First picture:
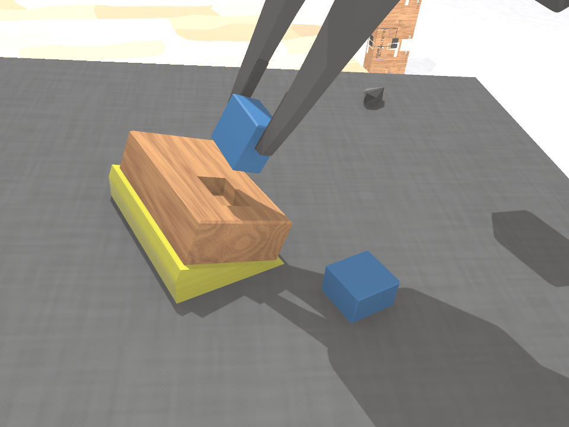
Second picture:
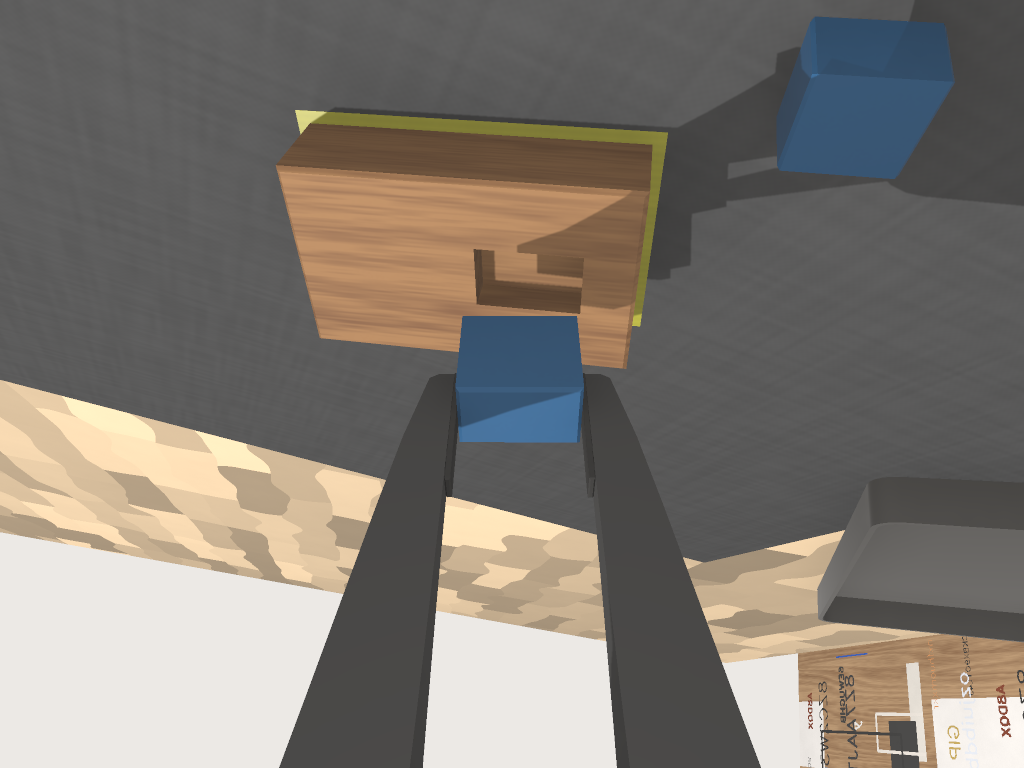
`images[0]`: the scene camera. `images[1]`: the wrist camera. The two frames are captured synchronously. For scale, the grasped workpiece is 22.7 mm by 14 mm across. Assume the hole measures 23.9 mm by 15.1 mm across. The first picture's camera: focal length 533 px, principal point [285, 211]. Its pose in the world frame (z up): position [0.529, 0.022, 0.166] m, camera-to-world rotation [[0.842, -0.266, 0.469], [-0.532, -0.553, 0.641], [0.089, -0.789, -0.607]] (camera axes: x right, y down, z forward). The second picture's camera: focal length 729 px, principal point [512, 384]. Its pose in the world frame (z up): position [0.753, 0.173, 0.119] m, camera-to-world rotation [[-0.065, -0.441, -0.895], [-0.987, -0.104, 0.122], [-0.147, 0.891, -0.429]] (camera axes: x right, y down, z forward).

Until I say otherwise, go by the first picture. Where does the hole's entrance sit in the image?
[223, 191]
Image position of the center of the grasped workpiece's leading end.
[234, 155]
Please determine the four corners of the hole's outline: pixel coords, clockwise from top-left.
[197, 176], [225, 178], [250, 206], [221, 205]
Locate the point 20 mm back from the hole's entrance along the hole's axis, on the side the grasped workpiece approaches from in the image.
[238, 151]
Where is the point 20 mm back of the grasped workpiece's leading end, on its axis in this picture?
[256, 116]
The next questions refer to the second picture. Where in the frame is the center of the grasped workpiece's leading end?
[519, 341]
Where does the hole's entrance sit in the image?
[528, 282]
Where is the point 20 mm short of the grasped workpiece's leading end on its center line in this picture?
[519, 408]
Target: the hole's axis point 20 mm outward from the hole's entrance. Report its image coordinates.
[513, 340]
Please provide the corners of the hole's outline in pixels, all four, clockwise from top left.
[473, 249], [584, 258], [580, 314], [476, 304]
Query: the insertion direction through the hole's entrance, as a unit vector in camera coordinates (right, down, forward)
[0.16, -0.69, 0.71]
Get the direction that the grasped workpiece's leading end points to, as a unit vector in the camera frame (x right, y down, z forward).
[0.01, -0.66, 0.75]
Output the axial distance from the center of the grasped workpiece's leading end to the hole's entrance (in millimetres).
18.0 mm
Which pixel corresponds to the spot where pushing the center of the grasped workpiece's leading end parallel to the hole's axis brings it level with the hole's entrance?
[532, 289]
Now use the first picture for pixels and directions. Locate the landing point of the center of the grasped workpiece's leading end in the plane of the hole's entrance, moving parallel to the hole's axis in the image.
[220, 191]
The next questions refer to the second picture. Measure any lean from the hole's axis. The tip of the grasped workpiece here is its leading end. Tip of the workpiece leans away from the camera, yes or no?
Yes
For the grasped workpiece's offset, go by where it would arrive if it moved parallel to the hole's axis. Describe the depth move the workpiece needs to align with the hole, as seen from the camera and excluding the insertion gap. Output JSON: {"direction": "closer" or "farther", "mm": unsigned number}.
{"direction": "closer", "mm": 1.6}
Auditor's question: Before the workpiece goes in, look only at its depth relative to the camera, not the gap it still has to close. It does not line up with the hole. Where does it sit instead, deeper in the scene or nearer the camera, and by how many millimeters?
Deeper in the scene, 1.6 mm
